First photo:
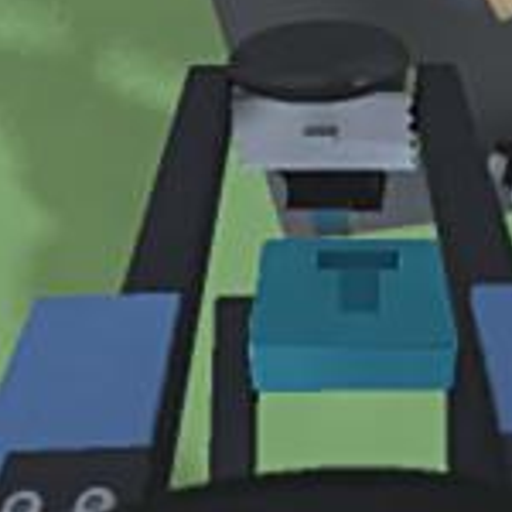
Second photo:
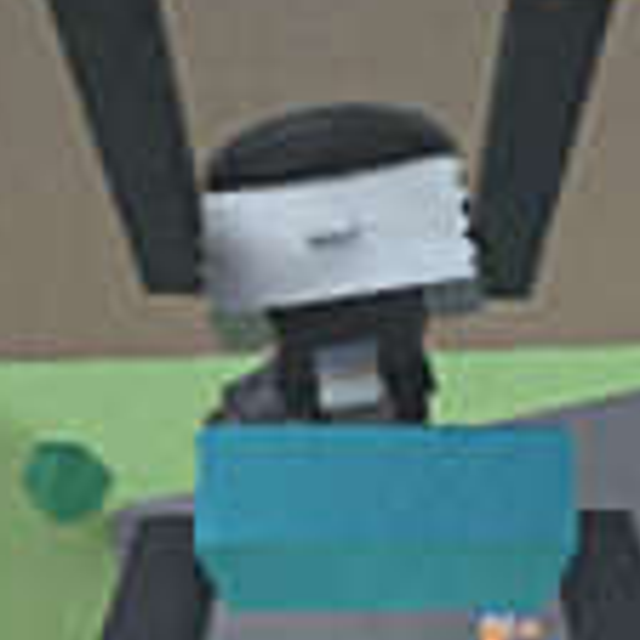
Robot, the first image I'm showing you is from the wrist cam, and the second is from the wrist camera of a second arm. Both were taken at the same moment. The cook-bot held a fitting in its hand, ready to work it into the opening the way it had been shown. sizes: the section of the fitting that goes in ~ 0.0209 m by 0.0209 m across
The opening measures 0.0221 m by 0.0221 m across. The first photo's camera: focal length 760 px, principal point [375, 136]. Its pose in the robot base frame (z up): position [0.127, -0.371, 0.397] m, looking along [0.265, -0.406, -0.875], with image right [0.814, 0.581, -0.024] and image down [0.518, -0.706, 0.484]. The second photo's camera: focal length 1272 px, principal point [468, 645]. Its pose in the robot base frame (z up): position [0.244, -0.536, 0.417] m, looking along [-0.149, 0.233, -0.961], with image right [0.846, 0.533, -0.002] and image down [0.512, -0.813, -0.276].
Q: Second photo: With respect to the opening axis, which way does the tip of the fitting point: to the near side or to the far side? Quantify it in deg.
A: 1° to the far side
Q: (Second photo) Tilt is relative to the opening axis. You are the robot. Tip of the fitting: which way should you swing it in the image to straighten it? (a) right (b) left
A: b
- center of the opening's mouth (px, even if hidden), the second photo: [397, 478]
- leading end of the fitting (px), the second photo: [362, 425]
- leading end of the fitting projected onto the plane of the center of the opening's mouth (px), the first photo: [339, 248]
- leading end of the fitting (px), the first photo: [339, 210]
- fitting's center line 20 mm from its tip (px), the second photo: [347, 308]
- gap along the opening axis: 13 mm
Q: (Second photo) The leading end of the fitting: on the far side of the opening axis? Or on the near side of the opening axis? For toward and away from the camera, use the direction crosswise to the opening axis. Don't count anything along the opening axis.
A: far side
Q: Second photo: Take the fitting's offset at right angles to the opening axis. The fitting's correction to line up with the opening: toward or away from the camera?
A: Toward
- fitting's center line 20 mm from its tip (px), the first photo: [330, 148]
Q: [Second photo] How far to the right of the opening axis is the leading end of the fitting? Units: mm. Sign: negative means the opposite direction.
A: -5
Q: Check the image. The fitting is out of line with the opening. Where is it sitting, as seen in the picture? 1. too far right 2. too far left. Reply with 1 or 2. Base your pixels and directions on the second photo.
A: 2
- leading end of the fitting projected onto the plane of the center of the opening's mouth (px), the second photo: [363, 504]
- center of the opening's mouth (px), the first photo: [359, 280]
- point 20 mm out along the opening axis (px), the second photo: [395, 352]
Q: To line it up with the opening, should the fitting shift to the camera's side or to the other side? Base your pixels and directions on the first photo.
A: the camera's side
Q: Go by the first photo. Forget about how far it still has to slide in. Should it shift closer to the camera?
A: Yes
